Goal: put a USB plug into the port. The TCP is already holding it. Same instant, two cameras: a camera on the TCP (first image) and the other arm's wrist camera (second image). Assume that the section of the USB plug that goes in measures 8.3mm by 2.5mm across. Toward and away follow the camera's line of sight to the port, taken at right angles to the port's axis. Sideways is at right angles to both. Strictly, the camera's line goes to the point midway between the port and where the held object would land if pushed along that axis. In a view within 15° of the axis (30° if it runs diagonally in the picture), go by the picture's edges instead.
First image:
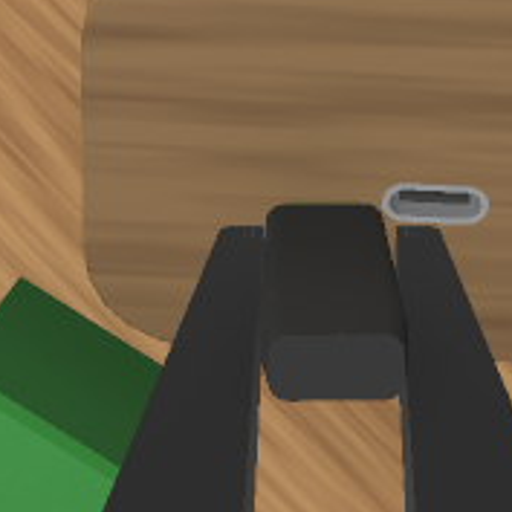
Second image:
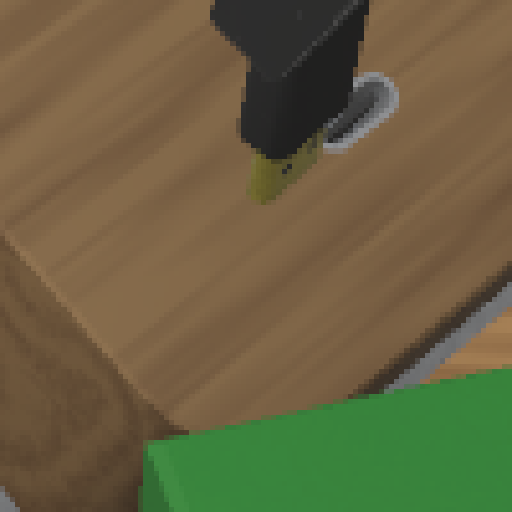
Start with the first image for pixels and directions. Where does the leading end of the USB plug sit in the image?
[322, 213]

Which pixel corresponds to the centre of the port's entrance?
[435, 204]

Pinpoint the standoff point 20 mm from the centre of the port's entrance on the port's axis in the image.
[447, 332]

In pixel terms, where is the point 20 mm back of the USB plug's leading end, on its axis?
[327, 267]

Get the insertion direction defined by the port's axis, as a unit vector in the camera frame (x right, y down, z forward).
[0.00, -0.49, 0.87]

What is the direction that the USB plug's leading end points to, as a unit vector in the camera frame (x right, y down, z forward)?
[-0.02, -0.16, 0.99]

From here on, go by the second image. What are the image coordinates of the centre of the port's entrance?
[353, 111]

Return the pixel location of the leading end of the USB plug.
[283, 175]

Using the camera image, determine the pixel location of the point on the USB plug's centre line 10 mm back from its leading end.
[298, 93]

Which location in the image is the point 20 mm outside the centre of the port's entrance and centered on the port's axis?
[449, 3]

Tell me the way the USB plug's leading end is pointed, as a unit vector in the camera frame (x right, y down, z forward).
[-0.14, 0.69, 0.71]

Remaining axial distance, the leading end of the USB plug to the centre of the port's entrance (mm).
1.5 mm

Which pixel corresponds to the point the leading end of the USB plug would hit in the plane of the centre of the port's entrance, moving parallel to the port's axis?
[276, 182]

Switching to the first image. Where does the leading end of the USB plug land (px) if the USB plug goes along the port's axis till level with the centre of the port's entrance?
[322, 204]

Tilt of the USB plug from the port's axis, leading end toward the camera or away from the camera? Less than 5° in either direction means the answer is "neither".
away

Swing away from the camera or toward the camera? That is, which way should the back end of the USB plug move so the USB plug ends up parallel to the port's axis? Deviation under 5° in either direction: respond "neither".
away

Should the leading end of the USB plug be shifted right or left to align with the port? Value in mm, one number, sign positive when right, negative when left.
10.6

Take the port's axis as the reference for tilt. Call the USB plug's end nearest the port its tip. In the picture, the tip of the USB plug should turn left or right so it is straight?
right

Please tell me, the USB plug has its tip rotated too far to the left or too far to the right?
Too far to the left.
